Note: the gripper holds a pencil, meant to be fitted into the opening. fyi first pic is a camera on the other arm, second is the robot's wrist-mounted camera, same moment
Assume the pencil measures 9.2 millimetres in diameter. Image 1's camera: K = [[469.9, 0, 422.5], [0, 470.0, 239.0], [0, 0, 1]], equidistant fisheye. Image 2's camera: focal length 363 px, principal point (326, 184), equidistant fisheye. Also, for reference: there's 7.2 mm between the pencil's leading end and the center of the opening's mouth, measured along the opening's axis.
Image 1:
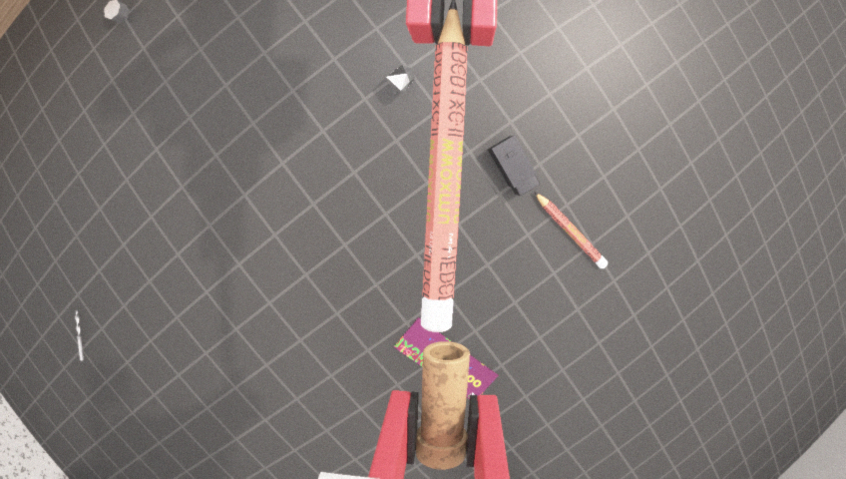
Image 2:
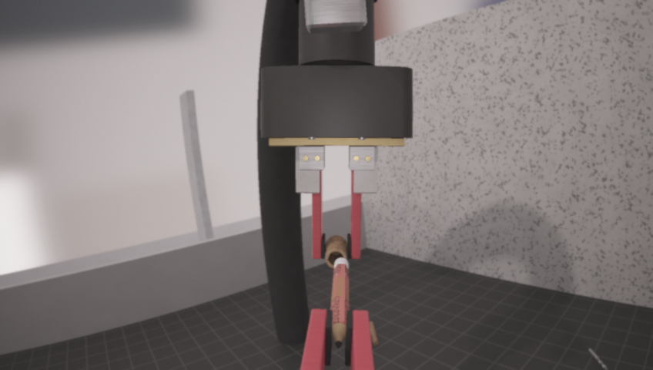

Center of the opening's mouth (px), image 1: (446, 351)
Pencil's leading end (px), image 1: (435, 327)
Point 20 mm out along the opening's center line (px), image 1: (449, 290)
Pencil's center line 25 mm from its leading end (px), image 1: (440, 246)
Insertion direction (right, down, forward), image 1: [-0.02, 0.97, 0.25]
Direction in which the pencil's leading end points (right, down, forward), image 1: [-0.05, 0.99, 0.15]
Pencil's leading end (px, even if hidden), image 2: (341, 263)
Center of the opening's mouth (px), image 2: (336, 258)
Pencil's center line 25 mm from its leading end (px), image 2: (340, 278)
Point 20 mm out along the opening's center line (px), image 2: (336, 266)
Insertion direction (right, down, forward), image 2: [0.03, -0.05, 1.00]
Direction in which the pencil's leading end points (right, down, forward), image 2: [0.05, -0.15, 0.99]
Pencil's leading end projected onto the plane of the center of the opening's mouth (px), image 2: (341, 260)
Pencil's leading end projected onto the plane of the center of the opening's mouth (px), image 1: (435, 348)
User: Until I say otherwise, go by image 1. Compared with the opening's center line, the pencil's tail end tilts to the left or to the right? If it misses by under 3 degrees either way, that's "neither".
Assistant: neither
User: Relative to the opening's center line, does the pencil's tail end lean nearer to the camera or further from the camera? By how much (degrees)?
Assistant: Further, 6 degrees
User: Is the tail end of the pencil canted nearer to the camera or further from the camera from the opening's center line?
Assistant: Further
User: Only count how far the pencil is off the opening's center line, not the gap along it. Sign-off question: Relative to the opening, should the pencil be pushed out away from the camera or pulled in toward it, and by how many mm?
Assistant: In toward the camera, 1.5 mm
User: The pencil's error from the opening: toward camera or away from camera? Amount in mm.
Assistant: Away from camera, 1.5 mm.
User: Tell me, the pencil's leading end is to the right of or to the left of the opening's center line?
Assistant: Left
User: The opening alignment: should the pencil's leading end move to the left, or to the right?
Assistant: Right
